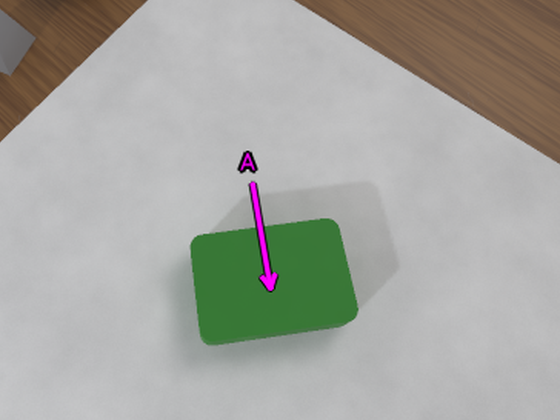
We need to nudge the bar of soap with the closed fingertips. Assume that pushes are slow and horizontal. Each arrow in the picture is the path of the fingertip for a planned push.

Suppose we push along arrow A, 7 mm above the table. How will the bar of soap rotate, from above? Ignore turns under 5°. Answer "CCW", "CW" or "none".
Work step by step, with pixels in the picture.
The push goes from (252, 184) to (270, 288).
In the picture, it goes mostly down.
The center of mass is at (270, 280).
The push's line passes through the center of mass.
Pushing down, through the center of mass, slides it with almost no turn.
Answer: none
